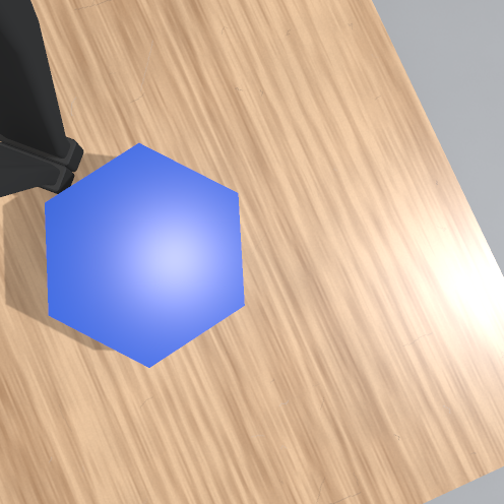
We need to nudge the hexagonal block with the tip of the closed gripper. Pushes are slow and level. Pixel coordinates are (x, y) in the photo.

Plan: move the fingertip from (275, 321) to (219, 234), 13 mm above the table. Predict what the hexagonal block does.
It slides, and turns counterclockwise by about 25° (seen from above).
